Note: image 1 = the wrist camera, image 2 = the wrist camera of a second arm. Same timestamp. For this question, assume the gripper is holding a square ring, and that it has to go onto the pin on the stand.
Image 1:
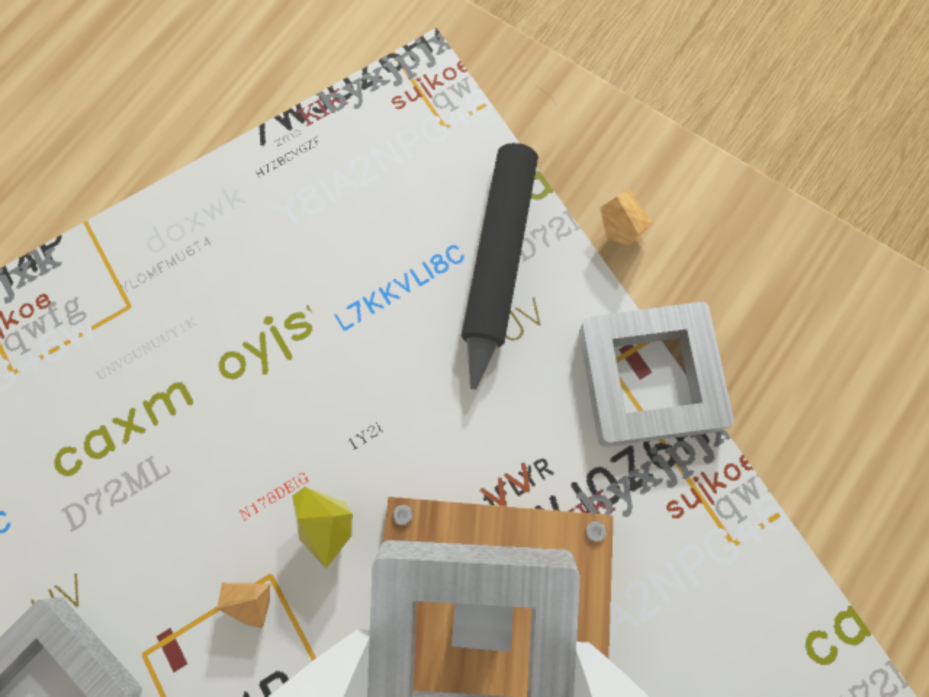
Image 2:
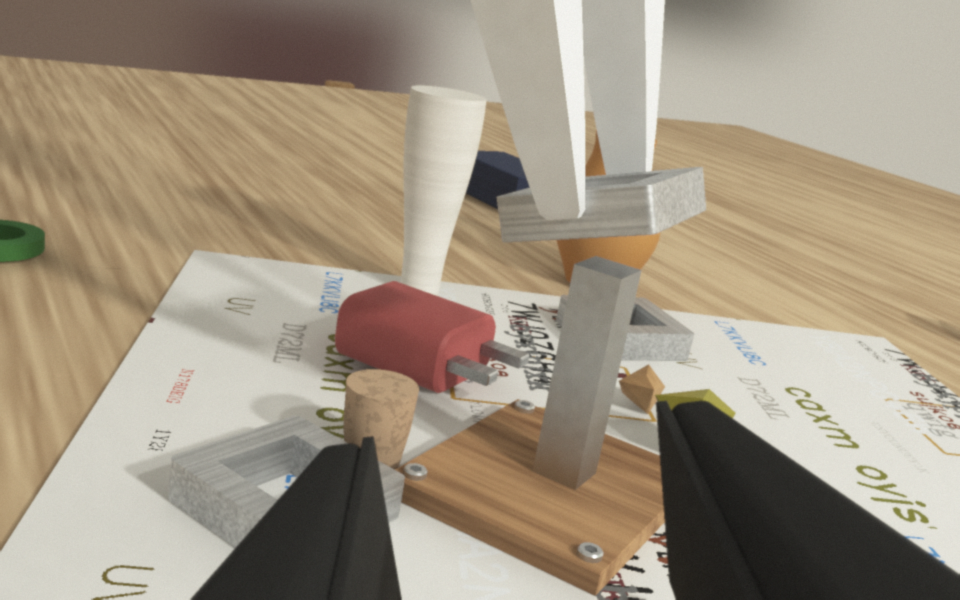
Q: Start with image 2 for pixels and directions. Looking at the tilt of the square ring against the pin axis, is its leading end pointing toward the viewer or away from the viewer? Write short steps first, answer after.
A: If it were straight, the square ring would be seen about 77° from end-on
It's seen about 83° from end-on
Its tail end leans 83 - 77 = 6° away from the viewer, so its leading end points toward the viewer
Answer: toward

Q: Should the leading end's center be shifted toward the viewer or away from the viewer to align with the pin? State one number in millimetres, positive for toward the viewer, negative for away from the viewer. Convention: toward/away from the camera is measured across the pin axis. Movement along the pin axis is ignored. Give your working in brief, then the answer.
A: Leading end at (606, 225), pin at (608, 267)
Gap along the axis ≈ 10.0 mm
Pushed straight on, it lands at (599, 262)
Its miss has a component of 3.1 px away from the viewer
Scale that way ≈ 0.99 px/mm
Offset = 3.1 / 0.99 = 3.1 mm
Answer: 3.1

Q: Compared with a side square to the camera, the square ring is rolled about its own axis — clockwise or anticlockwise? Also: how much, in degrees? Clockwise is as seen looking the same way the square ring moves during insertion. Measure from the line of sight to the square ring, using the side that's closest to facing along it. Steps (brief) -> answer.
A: Across its leading end, its midline runs from (535, 230) to (683, 221)
Square to the camera, that would run from (527, 234) to (687, 217)
So it's rolled about 23° clockwise
Answer: clockwise, 23 degrees

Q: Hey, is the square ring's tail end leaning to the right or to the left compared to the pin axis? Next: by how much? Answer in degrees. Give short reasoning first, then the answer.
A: Leading end at (606, 225)
10 mm back along its center line: (602, 188)
If it were straight, that would be at (614, 189)
The difference has a component of 11.6 px to the left
At about 3.86 px/mm, that's 11.6 / 3.86 = 3.0 mm
Its tail end leans asin(3.0 / 10) = 17° that way, so its leading end points to the right
Answer: left, 17 degrees

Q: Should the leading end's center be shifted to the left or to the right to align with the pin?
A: right

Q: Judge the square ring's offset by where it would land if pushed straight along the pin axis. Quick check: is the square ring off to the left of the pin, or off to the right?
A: It's off to the left.
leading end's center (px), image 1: (472, 638)
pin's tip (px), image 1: (483, 618)
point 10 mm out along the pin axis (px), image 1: (482, 622)
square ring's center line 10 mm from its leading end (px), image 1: (471, 660)
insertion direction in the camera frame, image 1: [0.04, 0.25, 0.97]
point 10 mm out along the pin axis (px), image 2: (616, 230)
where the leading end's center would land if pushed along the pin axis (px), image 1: (473, 633)

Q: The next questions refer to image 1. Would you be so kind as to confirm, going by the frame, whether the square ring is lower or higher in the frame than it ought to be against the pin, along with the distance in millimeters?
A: Lower, 3.4 mm
